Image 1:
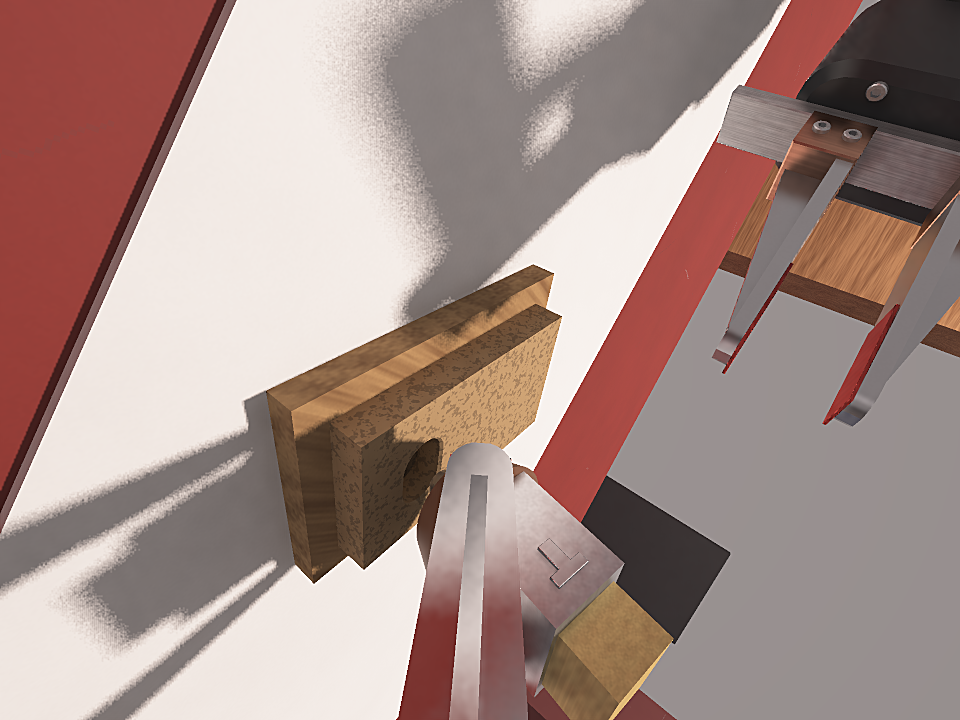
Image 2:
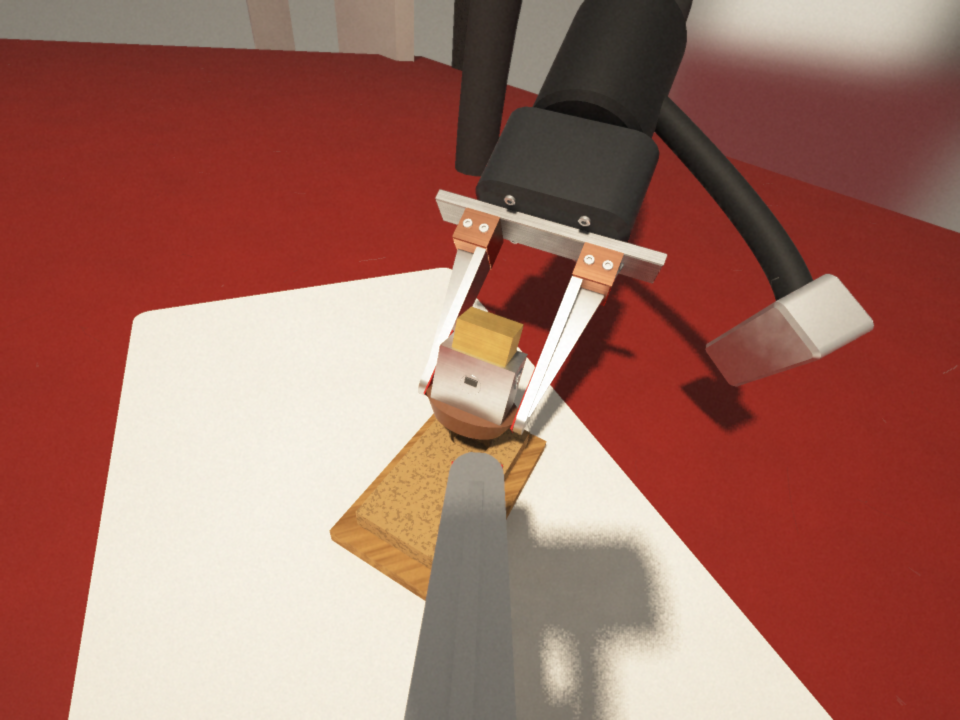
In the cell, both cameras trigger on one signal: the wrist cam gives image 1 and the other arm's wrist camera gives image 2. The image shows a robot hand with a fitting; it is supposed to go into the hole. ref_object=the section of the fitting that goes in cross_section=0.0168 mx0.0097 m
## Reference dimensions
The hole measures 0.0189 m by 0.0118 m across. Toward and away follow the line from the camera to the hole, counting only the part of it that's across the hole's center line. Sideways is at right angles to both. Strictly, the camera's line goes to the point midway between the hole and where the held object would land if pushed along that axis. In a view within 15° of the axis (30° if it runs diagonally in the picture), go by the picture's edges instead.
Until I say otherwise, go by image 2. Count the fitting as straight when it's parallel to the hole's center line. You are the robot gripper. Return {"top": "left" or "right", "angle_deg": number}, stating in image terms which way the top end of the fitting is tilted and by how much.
{"top": "right", "angle_deg": 5}

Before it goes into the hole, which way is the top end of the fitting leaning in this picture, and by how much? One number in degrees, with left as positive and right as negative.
-5°

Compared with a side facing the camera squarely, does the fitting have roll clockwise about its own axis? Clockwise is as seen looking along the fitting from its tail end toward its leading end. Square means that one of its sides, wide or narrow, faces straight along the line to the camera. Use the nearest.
Yes

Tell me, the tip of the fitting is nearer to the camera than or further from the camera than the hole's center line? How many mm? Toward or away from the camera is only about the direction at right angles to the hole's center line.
Nearer, 0.4 mm

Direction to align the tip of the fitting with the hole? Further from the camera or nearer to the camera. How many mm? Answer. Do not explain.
Further, 0.4 mm

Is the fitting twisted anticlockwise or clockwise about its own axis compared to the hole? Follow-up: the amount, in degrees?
Anticlockwise, 6°

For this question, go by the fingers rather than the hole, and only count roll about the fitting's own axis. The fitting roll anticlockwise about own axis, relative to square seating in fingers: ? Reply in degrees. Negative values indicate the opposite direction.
0

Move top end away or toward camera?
toward

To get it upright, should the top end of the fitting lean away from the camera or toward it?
toward
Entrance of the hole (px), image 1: (423, 472)
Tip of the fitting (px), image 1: (439, 485)
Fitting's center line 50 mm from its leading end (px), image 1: (608, 670)
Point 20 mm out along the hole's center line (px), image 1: (490, 523)
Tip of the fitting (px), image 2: (465, 431)
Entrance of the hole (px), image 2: (470, 437)
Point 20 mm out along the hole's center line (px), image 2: (474, 407)
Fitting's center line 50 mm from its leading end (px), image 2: (488, 332)
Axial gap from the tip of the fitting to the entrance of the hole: 4.1 mm
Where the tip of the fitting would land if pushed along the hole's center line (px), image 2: (464, 438)
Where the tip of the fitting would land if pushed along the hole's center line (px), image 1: (427, 475)

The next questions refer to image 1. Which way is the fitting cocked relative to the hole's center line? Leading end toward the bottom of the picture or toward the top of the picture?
Up
